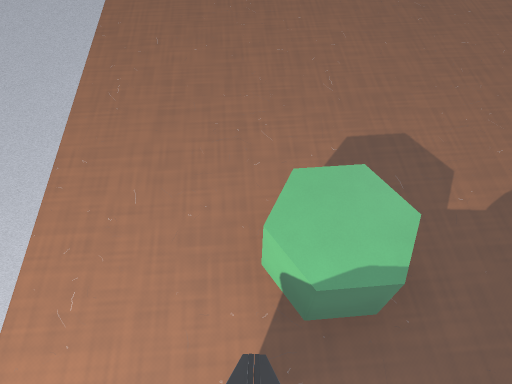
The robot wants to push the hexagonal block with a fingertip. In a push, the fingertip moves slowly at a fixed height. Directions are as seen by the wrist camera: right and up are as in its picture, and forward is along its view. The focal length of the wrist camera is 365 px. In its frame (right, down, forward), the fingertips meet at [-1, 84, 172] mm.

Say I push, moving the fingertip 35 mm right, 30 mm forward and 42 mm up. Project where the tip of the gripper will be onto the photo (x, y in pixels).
[318, 267]

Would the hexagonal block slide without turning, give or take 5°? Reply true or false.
true

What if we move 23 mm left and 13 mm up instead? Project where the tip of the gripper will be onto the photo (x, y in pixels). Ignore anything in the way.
[204, 341]
